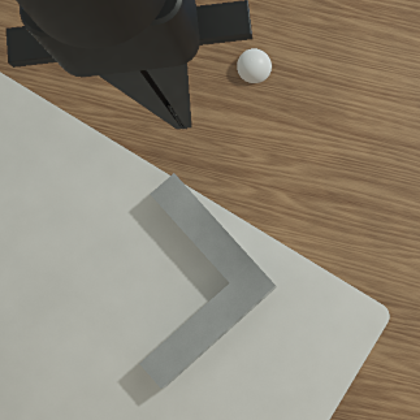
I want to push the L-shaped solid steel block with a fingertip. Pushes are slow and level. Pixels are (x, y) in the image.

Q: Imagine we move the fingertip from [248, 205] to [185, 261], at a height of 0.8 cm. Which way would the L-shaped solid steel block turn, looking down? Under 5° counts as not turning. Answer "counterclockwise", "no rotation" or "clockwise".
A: counterclockwise
